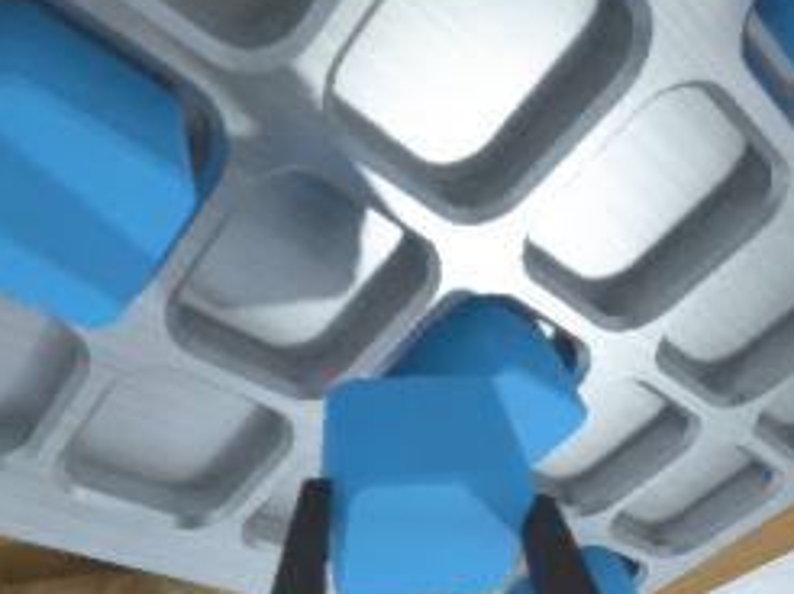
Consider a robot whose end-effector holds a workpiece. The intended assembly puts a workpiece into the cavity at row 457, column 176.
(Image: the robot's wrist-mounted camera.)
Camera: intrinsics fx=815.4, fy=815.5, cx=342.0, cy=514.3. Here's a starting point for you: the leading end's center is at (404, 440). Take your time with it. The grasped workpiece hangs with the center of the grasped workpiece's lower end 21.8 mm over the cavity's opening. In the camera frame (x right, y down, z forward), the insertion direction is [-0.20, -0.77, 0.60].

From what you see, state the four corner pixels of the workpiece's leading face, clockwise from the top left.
(331, 379), (496, 375), (466, 491), (322, 497)

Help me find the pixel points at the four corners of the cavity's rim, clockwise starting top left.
(136, 361), (301, 429), (206, 531), (49, 485)

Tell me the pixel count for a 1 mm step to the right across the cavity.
5.2

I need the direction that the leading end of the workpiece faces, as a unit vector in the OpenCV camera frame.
[-0.12, -0.74, 0.66]

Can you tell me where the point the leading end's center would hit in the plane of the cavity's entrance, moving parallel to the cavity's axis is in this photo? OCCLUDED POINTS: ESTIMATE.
(374, 353)

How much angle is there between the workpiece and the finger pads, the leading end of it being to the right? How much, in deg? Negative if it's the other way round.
-9

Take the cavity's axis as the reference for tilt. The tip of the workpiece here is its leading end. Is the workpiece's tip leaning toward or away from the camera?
It's leaning away from the camera.

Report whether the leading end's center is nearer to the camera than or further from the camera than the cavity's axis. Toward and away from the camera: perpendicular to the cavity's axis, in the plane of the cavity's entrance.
nearer

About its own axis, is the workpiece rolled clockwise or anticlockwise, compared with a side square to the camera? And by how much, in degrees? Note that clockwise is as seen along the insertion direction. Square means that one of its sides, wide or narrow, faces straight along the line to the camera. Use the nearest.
18° clockwise

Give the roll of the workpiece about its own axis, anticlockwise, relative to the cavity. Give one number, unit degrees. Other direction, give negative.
34

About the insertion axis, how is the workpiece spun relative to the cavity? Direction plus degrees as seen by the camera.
CCW 34°
